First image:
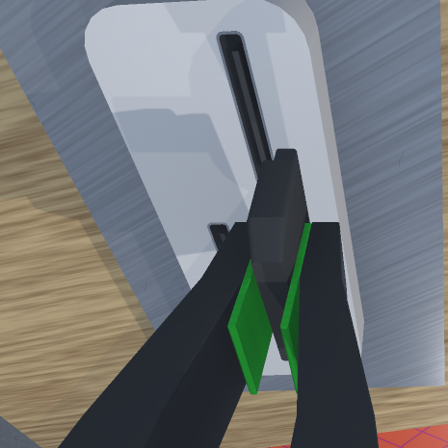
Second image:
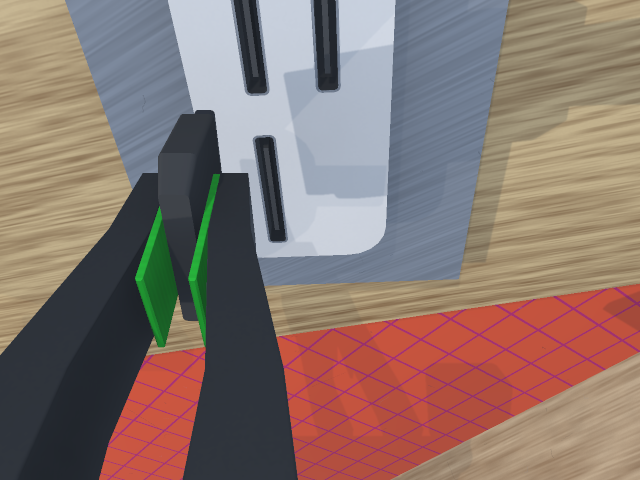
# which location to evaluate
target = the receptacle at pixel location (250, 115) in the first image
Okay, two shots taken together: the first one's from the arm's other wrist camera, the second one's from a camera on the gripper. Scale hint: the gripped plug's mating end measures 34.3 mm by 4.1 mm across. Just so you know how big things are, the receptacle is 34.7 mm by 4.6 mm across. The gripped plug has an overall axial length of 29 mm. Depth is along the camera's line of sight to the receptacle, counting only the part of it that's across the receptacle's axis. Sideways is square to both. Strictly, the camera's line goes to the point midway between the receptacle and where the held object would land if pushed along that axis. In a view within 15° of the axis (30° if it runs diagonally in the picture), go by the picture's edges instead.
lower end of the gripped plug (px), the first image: (299, 213)
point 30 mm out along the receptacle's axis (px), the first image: (215, 189)
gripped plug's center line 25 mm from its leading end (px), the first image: (284, 300)
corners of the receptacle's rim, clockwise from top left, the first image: (217, 34), (240, 33), (277, 182), (259, 183)
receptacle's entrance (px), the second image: (271, 193)
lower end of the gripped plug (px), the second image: (214, 181)
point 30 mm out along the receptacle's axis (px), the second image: (263, 275)
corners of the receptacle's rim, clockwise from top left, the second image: (254, 137), (273, 136), (286, 241), (270, 241)
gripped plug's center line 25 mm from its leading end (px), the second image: (190, 249)
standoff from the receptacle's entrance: 1.55 cm
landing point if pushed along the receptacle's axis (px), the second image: (223, 143)
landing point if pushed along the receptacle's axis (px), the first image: (308, 176)
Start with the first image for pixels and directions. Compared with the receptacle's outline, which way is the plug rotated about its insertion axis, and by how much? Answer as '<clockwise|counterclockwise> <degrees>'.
clockwise 2.9
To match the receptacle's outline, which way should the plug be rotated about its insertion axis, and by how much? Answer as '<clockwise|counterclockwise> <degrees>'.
counterclockwise 2.9
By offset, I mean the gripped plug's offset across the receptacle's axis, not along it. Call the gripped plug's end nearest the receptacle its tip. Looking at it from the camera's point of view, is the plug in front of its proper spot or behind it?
behind
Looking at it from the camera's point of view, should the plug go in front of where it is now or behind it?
front
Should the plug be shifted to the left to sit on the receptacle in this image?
Yes
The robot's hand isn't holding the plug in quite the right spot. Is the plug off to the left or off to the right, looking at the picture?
It's off to the right.
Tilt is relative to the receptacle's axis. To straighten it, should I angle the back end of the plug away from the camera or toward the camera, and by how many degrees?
Toward the camera, 4.9 degrees
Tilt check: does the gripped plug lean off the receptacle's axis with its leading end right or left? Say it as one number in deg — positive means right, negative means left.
-3.8
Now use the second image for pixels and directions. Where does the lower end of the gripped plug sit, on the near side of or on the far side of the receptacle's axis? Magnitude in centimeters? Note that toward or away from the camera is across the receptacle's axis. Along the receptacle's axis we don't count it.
near side, 1.28 cm
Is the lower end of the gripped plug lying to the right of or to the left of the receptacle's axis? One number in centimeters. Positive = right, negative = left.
-1.41
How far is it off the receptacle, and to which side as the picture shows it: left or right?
14.1 mm to the left
